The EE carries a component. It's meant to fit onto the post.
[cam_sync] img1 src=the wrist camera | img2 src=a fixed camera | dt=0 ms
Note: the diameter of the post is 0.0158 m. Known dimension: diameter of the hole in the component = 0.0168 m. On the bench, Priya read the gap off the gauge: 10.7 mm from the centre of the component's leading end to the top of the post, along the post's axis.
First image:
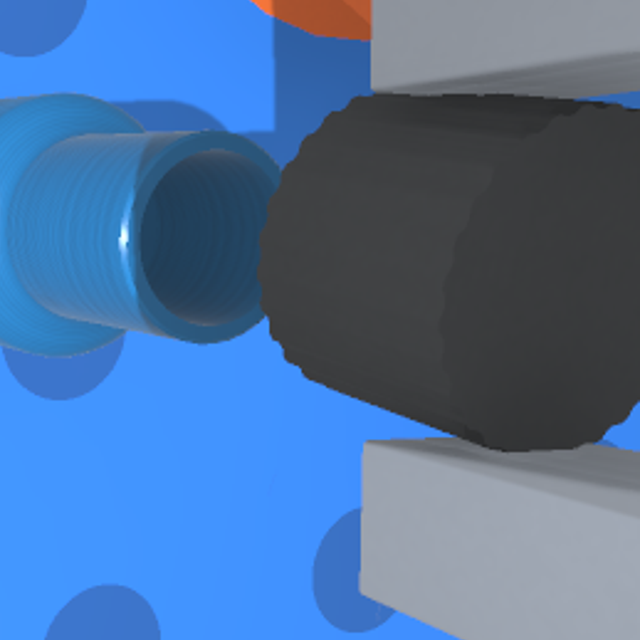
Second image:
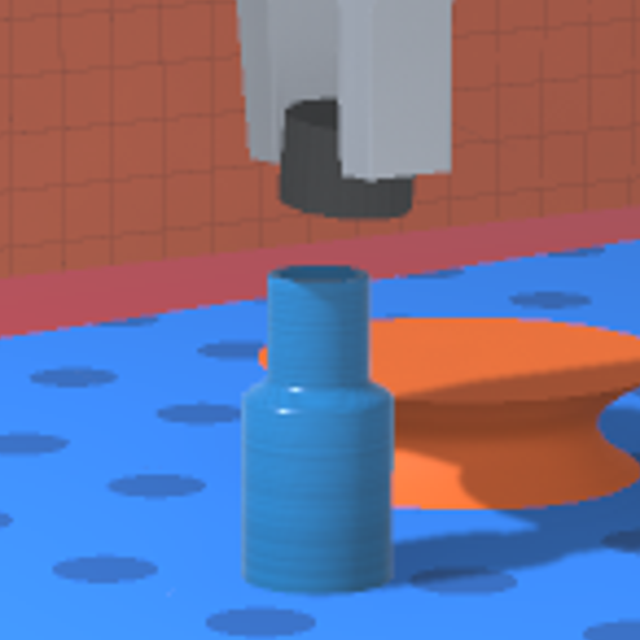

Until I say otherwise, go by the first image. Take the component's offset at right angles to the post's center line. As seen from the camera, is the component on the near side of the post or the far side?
far

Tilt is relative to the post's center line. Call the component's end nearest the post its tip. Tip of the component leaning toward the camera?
Yes

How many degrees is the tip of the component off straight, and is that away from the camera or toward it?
2.6°, toward the camera

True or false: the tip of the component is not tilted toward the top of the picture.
False

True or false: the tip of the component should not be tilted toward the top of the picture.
True

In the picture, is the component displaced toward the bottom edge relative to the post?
No

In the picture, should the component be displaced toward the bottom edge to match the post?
Yes

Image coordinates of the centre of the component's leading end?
(381, 242)

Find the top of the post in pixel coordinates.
(214, 238)

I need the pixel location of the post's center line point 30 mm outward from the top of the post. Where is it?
(608, 270)

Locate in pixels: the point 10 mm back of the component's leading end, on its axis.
(518, 273)

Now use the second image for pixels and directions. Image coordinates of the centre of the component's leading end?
(344, 201)

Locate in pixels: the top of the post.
(318, 273)

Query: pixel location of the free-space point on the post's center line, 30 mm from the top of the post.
(318, 80)

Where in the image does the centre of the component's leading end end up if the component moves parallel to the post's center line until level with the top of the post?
(344, 270)

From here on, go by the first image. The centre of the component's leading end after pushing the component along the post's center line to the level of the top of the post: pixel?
(267, 233)

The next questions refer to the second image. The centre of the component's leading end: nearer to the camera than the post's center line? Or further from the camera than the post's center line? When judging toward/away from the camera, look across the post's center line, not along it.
further

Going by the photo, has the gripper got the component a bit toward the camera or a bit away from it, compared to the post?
A bit away from the camera, 2.6 mm.
